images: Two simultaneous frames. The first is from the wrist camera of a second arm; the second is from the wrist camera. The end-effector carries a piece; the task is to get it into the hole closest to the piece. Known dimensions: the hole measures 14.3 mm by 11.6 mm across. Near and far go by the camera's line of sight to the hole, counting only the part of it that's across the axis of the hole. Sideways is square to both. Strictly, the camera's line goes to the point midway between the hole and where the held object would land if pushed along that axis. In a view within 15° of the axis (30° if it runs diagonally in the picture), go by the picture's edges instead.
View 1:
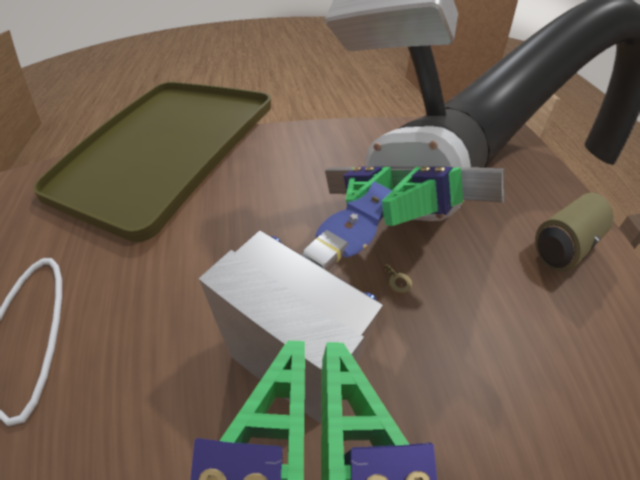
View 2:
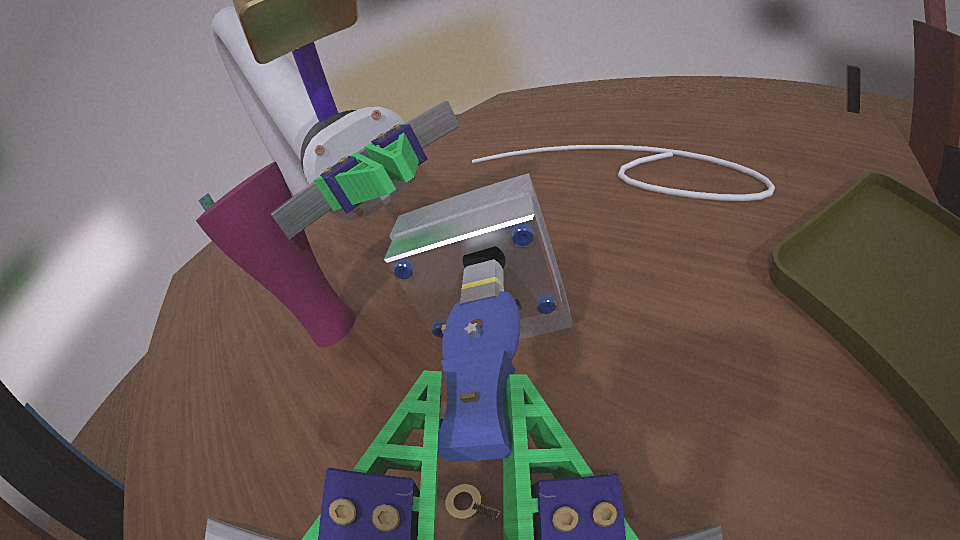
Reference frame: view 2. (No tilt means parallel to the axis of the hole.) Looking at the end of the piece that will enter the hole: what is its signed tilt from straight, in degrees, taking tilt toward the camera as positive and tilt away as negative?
4°
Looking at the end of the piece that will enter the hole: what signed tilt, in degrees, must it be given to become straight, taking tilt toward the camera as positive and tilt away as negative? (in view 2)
-4°
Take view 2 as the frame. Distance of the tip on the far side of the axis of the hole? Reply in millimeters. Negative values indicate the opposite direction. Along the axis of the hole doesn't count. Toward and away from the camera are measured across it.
-0.4
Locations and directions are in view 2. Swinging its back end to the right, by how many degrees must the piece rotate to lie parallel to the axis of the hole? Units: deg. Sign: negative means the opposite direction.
0
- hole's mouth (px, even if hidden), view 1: (303, 273)
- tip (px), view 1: (311, 264)
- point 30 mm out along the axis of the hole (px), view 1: (346, 228)
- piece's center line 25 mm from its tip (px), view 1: (347, 231)
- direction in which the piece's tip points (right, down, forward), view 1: [-0.60, 0.53, -0.60]
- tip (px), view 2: (483, 270)
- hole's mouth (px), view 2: (484, 261)
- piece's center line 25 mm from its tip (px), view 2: (480, 331)
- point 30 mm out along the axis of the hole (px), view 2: (480, 327)
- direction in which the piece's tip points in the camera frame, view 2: [0.04, -0.67, 0.75]
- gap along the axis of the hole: 5.3 mm
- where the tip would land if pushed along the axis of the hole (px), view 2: (484, 260)
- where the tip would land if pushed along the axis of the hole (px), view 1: (303, 273)
